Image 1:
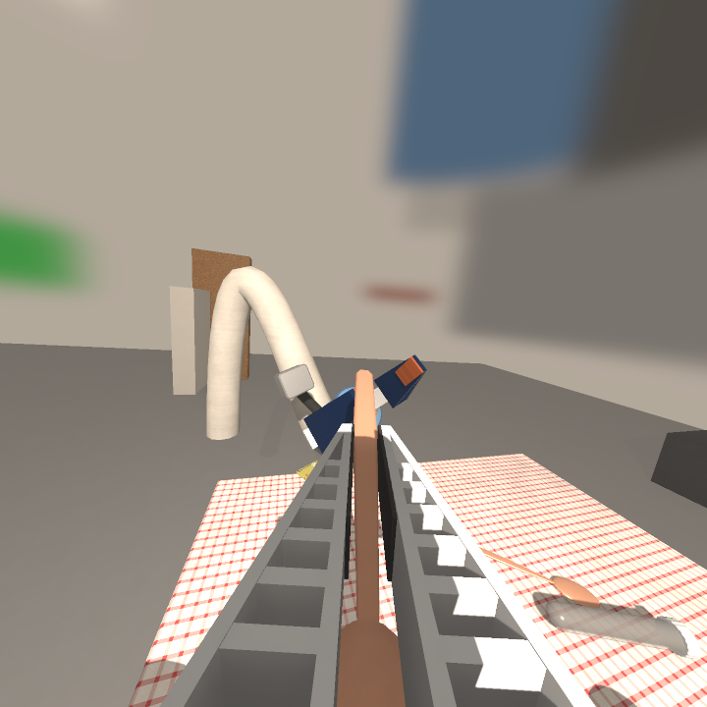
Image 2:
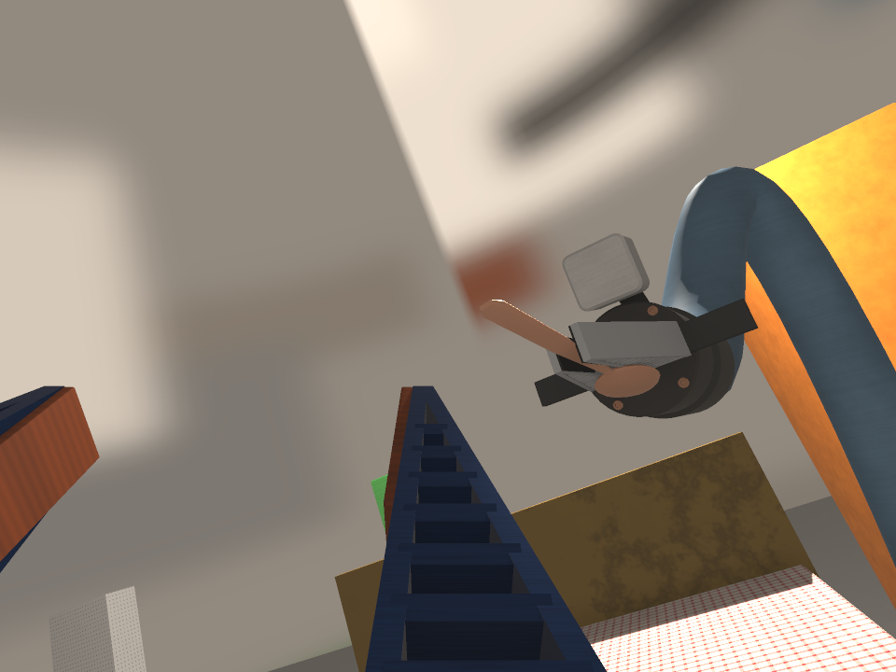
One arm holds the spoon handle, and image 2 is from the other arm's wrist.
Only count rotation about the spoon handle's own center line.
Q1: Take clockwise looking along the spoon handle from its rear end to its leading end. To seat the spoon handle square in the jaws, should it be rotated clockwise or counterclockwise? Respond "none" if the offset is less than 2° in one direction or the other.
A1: counterclockwise

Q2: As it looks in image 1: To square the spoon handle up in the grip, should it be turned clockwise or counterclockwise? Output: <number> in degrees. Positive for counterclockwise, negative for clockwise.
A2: 4

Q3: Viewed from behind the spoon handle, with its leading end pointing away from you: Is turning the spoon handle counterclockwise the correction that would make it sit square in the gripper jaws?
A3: yes

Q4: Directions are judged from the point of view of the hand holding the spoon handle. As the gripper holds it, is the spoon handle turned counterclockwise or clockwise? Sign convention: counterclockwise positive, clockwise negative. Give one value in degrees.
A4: -4
